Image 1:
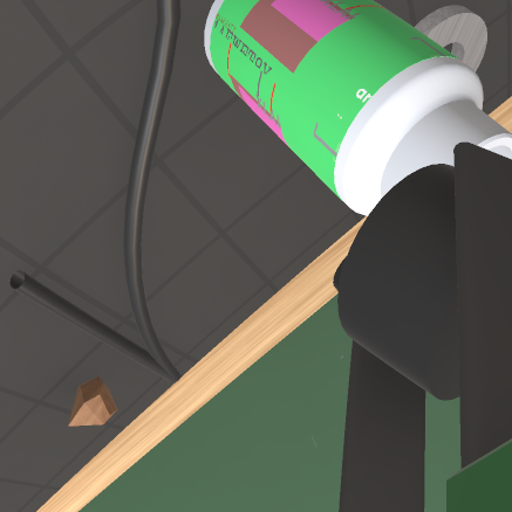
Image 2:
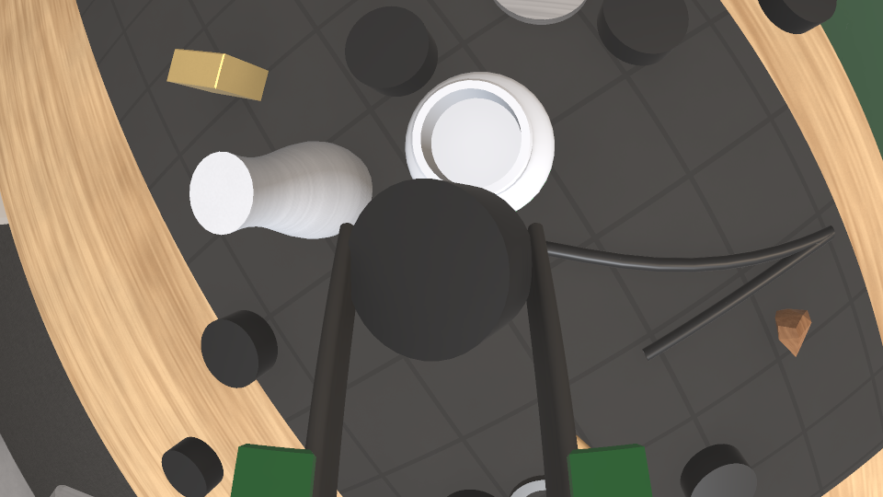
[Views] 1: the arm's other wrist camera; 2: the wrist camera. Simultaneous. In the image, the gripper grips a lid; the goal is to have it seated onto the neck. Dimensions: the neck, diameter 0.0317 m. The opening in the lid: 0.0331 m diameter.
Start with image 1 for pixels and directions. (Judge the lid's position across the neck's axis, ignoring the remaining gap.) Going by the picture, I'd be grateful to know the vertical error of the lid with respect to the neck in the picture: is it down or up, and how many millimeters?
Down, 18.6 mm
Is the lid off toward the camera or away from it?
toward
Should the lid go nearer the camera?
No
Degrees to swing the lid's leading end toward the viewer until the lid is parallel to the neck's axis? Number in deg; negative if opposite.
7
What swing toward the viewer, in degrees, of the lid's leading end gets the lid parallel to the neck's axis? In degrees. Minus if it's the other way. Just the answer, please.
7
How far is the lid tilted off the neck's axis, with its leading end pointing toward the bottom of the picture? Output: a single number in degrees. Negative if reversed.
13
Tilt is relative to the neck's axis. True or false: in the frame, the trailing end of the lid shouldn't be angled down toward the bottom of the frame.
False
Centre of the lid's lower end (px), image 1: (409, 256)
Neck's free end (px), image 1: (473, 191)
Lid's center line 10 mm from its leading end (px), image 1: (451, 281)
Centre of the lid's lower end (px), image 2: (459, 262)
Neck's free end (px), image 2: (470, 138)
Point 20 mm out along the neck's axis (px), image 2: (458, 128)
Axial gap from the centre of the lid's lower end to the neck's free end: 9.4 mm
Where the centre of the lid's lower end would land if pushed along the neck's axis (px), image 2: (464, 257)
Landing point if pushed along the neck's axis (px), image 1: (377, 225)
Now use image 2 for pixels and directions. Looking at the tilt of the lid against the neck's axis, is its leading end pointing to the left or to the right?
Right
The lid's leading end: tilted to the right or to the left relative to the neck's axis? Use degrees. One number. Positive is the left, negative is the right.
-14
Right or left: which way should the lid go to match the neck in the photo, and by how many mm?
Right, 1.4 mm
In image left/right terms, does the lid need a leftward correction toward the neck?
No
